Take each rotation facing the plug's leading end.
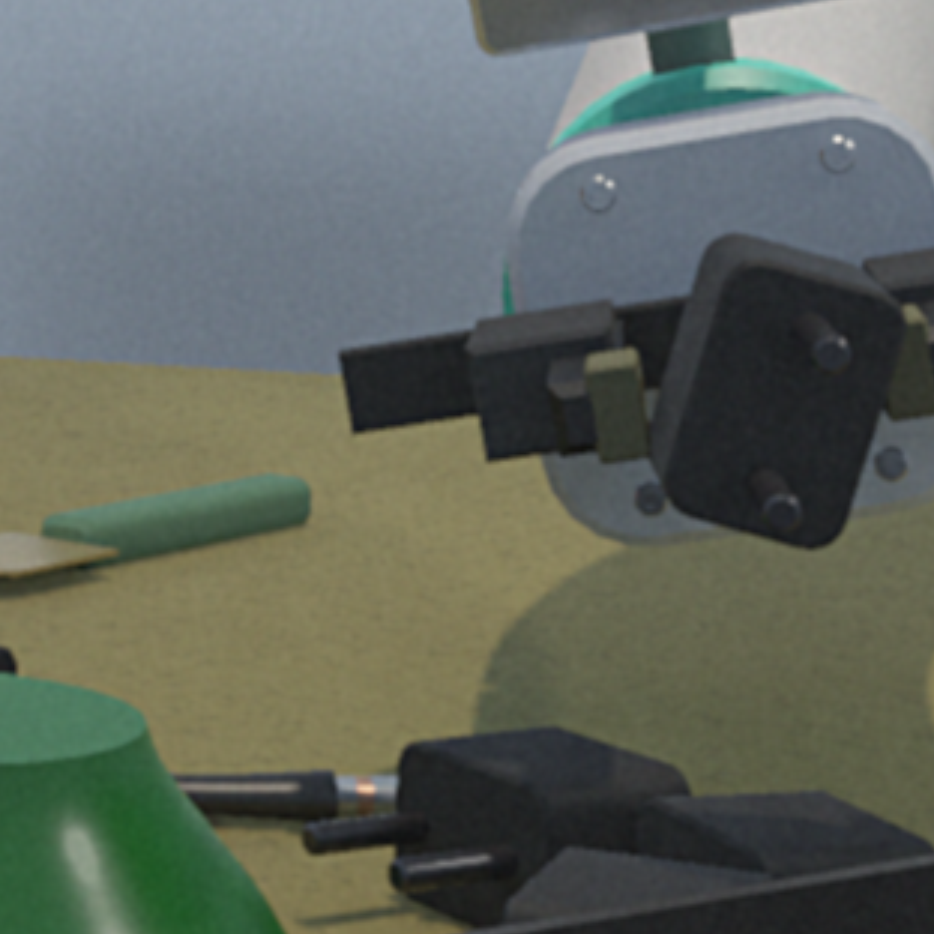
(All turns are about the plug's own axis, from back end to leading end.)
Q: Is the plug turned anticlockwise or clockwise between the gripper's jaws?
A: Clockwise
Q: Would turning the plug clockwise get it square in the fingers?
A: No
